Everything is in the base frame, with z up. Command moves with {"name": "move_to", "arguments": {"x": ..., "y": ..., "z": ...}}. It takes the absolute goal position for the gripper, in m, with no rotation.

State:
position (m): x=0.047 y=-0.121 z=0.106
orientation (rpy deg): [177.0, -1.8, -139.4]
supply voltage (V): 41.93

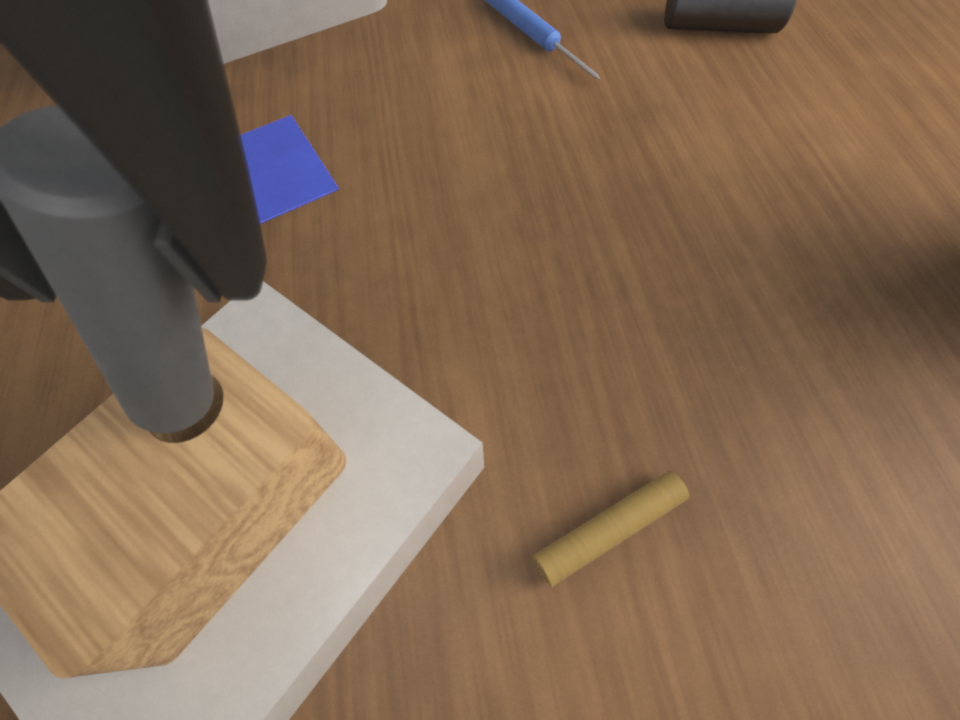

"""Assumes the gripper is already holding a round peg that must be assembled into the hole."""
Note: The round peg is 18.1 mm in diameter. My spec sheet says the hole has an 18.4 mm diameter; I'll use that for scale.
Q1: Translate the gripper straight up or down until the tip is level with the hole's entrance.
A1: {"name": "move_to", "arguments": {"x": 0.047, "y": -0.121, "z": 0.102}}
